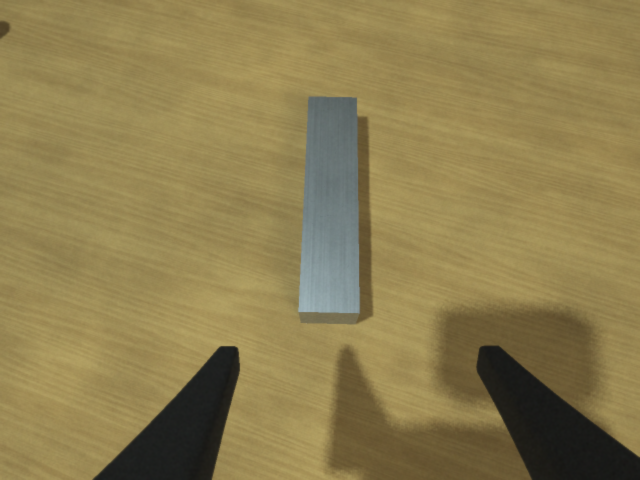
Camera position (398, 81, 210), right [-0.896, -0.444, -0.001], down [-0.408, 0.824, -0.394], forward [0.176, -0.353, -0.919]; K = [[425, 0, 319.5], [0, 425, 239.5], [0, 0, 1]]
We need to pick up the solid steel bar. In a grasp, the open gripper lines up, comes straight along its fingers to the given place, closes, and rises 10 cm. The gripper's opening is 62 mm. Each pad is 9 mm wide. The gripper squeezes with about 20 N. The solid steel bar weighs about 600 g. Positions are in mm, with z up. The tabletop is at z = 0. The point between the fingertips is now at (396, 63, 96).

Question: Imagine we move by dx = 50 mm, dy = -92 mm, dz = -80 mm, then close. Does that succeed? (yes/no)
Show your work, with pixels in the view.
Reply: Open fingertips: (272, 176) and (389, 175)
Their height above the table: 16 mm
Way in: clear.
The fingers overlap it by 15 mm from their tips.
Width at the pads: 26 mm
Once gripped, the pads press on it head-on.
Weight: about 600 g
Center of mass: (330, 203)
The pads can hold that.
Answer: yes
